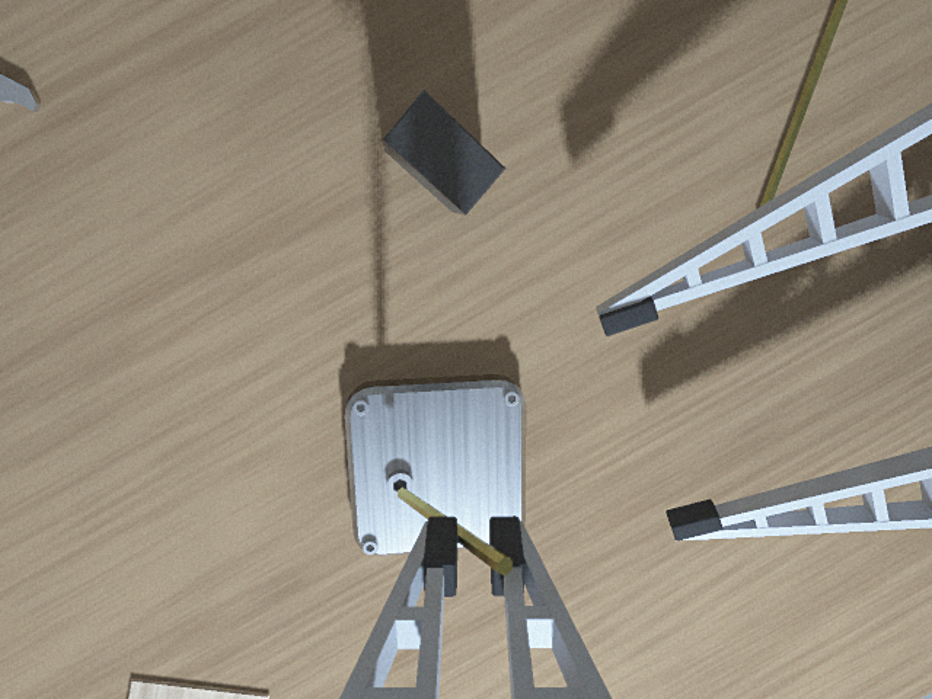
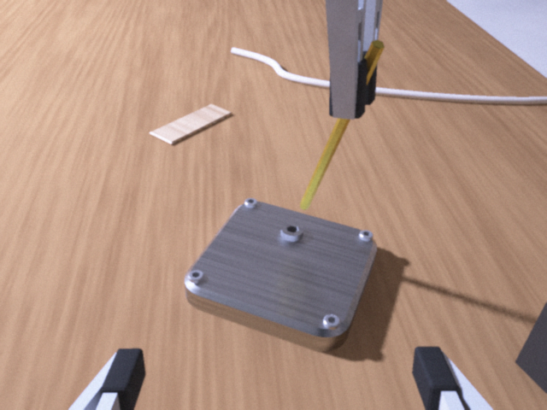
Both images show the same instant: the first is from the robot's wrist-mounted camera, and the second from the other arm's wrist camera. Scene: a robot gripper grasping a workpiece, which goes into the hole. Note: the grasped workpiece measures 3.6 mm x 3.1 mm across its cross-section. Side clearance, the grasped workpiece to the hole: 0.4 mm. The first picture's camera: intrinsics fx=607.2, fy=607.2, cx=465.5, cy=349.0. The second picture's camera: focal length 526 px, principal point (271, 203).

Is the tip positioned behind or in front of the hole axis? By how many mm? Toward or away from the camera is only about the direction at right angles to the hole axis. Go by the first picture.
in front, 4 mm

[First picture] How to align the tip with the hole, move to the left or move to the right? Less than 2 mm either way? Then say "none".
none

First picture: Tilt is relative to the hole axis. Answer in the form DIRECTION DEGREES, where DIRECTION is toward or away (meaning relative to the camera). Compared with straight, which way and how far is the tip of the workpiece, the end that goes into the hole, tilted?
away 16

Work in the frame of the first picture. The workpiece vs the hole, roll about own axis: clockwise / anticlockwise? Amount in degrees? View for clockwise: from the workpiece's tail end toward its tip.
Unclear from this view: somewhere between 26° clockwise and 5° anticlockwise. A closer look or another angle would help.

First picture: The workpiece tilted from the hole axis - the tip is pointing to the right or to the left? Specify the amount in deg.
left, 14°
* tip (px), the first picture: (402, 493)
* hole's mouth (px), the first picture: (400, 486)
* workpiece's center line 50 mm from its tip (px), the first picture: (458, 533)
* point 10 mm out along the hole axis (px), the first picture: (400, 500)
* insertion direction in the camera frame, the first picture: [-0.12, -0.24, 0.96]
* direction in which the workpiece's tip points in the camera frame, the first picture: [-0.35, 0.04, 0.94]
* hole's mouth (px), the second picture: (292, 228)
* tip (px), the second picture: (304, 206)
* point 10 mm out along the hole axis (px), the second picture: (294, 208)
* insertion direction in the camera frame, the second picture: [-0.05, 0.80, 0.59]
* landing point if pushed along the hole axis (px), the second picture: (301, 232)
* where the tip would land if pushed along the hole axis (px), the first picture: (401, 475)

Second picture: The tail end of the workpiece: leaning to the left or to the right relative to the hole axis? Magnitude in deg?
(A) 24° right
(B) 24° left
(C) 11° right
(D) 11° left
C

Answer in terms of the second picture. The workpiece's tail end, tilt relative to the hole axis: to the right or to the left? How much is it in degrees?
right, 11°
